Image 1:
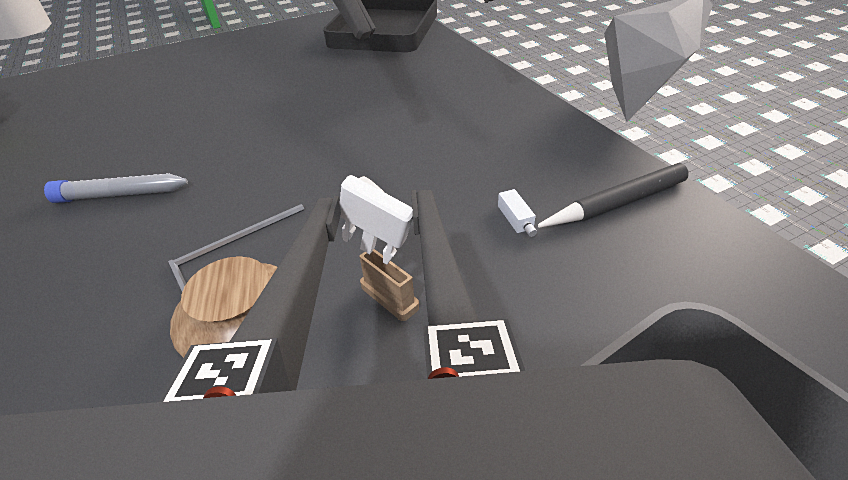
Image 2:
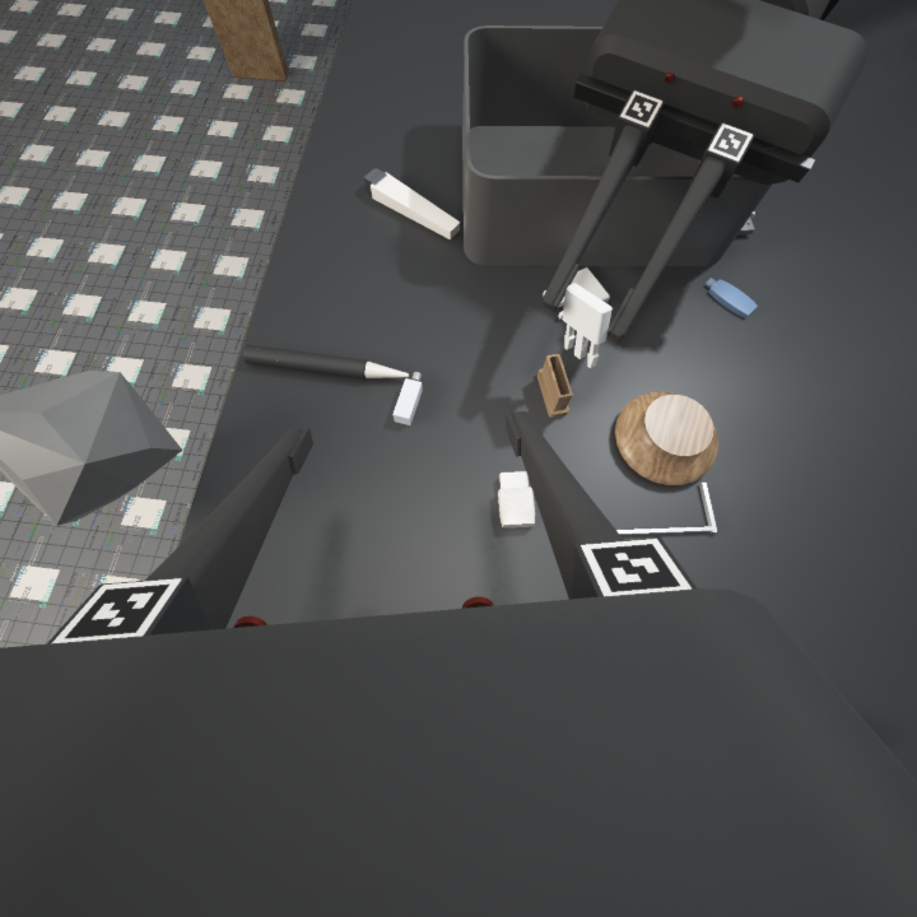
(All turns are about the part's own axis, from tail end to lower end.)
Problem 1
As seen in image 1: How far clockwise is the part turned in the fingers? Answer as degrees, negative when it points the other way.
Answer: 31.1
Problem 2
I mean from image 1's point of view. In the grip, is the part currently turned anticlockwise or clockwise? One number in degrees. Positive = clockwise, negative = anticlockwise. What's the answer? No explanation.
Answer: 31.1
